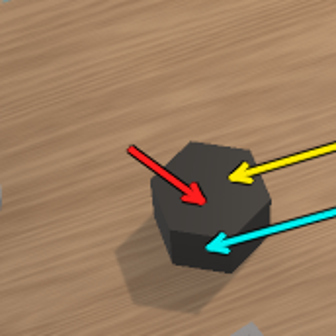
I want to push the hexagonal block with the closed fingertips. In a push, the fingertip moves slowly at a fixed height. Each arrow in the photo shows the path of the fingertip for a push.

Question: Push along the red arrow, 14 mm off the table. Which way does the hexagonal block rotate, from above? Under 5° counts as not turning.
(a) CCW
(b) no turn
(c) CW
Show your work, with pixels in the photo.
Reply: The push goes from [131, 149] to [201, 200].
In the photo, it goes mostly right.
The center of mass is at [211, 207].
The push's line passes through the center of mass.
Pushing right, through the center of mass, slides it with almost no turn.
Answer: b
